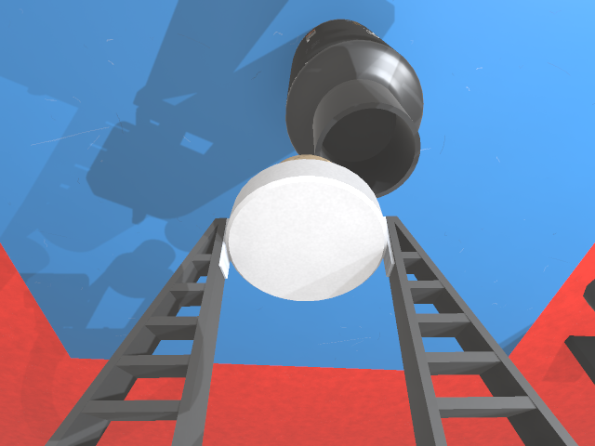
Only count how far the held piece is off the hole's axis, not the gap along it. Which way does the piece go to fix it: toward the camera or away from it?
Toward the camera, 6 mm.
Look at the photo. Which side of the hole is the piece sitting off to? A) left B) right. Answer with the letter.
A
